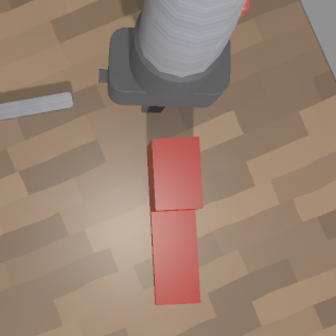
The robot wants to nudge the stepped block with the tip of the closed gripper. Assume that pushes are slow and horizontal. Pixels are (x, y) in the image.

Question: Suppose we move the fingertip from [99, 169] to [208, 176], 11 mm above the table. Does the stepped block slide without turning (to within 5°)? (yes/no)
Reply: no
